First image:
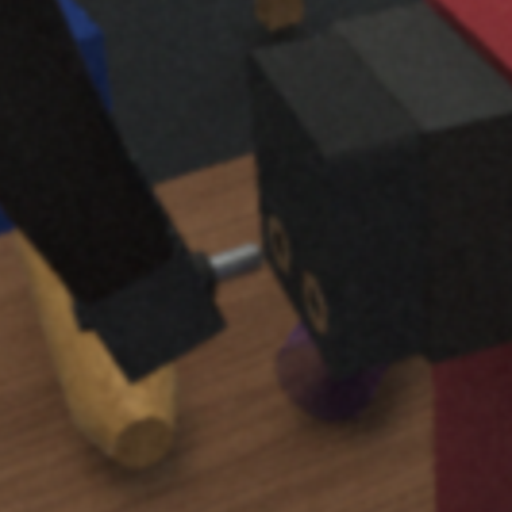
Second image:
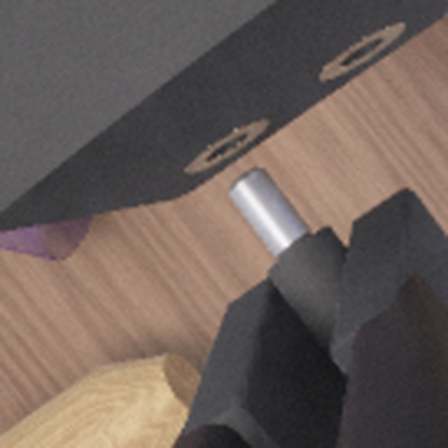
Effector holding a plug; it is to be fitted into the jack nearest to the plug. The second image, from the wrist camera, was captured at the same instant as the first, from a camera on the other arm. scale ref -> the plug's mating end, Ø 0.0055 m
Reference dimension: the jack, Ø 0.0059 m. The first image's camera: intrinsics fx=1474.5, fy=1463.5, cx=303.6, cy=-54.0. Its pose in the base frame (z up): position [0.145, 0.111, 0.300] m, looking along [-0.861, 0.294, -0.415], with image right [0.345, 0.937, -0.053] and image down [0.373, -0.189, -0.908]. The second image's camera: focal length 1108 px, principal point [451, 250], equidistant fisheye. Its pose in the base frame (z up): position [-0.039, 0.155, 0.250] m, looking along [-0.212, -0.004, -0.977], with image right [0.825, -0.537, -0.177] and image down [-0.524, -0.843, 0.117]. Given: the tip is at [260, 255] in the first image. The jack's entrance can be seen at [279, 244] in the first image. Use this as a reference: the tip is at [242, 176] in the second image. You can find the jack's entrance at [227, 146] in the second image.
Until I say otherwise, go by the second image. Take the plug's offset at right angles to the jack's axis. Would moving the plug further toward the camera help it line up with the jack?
Yes

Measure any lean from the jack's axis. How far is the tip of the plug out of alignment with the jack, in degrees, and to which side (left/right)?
5.2 degrees, left

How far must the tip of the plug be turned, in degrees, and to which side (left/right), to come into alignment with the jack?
5.2 degrees, right
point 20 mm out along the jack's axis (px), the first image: [180, 270]
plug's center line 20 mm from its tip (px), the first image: [164, 287]
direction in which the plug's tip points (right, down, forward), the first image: [0.90, -0.23, 0.37]
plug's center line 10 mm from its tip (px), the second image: [292, 242]
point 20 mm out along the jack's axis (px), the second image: [317, 290]
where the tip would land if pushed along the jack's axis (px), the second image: [227, 151]
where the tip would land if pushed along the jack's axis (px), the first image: [278, 251]

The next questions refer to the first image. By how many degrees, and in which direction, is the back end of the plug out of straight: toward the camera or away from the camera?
4.2°, toward the camera
